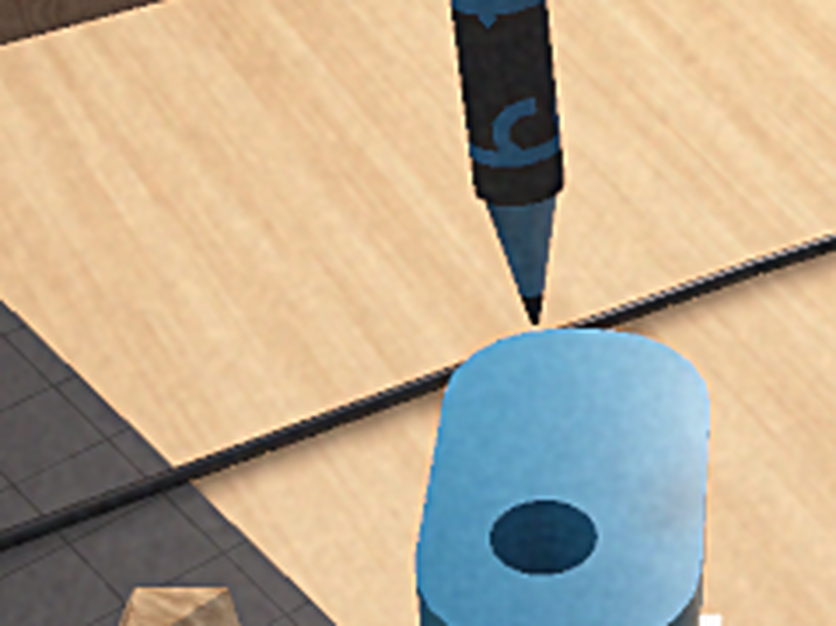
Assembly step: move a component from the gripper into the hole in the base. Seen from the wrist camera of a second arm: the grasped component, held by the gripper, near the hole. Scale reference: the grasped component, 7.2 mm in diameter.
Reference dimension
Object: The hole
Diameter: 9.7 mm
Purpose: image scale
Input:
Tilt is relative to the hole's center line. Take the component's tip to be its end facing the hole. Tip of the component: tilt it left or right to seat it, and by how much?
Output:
Left by 4°
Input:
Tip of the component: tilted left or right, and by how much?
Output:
Right by 4°
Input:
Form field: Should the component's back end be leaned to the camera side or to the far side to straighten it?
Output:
The back end should be leaned 10° to the camera side.
